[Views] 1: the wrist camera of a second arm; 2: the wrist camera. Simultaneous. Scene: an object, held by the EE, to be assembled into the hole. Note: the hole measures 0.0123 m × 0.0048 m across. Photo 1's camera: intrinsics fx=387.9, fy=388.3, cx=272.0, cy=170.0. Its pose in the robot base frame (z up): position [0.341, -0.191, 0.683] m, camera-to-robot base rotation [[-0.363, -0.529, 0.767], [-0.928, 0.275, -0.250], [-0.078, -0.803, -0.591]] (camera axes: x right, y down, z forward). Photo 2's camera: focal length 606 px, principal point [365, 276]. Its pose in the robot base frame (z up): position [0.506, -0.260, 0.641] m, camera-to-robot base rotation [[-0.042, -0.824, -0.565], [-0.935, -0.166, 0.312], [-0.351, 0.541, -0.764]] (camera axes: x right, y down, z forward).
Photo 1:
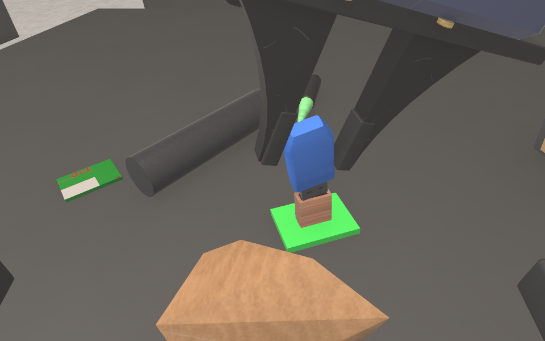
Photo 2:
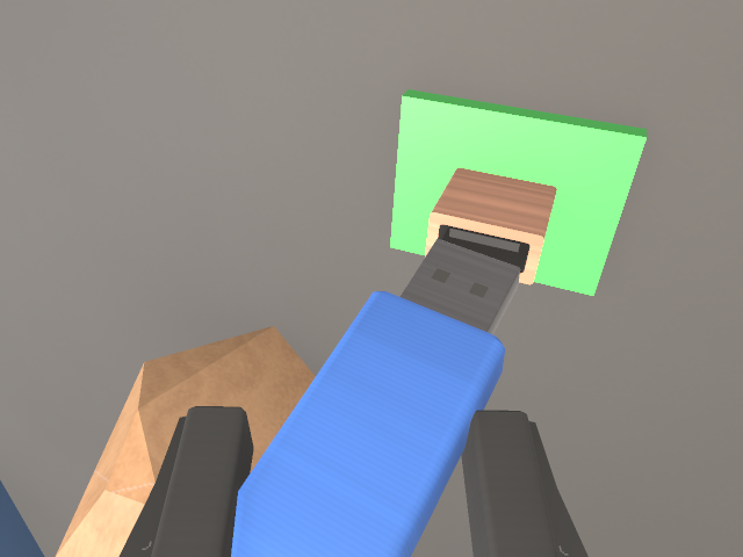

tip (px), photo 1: [313, 192]
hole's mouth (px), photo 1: [312, 193]
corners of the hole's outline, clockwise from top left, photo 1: [298, 193], [323, 187], [327, 193], [301, 200]
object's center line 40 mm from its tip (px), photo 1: [306, 137]
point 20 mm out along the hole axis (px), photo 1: [312, 157]
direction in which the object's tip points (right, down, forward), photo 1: [0.15, 0.53, 0.83]
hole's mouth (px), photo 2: [481, 248]
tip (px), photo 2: [477, 262]
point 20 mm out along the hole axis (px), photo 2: [444, 339]
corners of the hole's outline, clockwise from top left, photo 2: [439, 223], [530, 243], [523, 273], [435, 253]
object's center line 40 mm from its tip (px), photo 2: [317, 535]
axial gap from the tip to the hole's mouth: 1.8 mm
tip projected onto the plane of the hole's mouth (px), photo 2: [480, 255]
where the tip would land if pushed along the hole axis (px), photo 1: [313, 195]
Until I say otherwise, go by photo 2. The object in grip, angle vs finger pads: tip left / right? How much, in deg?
right, 29.6 deg
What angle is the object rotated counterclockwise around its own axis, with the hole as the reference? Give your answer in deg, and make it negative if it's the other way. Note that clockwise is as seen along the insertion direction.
0.9
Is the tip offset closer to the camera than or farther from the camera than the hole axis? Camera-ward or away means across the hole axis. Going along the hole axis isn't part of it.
farther
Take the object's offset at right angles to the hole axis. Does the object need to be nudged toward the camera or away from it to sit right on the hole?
Toward it
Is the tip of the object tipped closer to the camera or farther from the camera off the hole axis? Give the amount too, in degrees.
closer, 20.2 deg
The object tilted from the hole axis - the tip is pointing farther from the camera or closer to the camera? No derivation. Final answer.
closer
